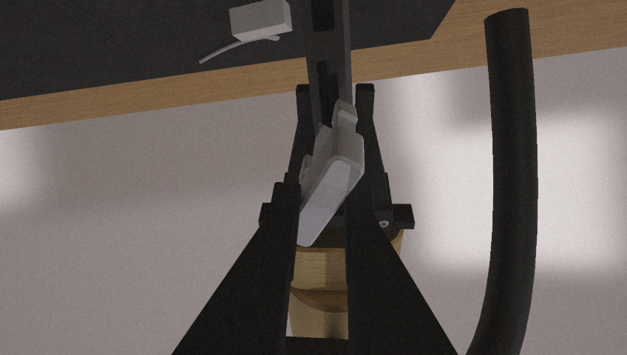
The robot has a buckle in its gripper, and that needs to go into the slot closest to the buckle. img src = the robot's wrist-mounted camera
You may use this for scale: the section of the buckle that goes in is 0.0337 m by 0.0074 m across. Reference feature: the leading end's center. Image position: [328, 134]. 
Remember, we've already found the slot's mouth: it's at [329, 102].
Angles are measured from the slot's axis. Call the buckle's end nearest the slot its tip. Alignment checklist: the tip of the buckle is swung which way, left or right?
right
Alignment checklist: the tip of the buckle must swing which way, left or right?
left
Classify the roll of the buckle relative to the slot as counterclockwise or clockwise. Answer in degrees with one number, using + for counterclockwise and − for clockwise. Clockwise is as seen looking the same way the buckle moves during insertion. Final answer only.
-31
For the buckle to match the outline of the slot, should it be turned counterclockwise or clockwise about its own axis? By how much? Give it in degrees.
counterclockwise, 31°
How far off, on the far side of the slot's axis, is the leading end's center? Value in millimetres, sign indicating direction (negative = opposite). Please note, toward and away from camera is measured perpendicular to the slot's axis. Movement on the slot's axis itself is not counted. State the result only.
6.3
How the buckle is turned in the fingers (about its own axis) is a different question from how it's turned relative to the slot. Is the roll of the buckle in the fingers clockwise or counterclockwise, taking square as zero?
clockwise
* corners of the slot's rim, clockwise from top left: [316, 61], [336, 59], [341, 138], [323, 139]
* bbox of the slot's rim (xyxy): [316, 59, 341, 139]
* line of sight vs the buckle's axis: 31°
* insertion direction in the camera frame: [0.06, -0.61, 0.79]
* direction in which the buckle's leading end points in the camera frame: [0.09, -0.61, 0.79]
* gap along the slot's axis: 14.7 mm
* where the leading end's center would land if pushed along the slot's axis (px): [329, 116]
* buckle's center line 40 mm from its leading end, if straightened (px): [324, 205]
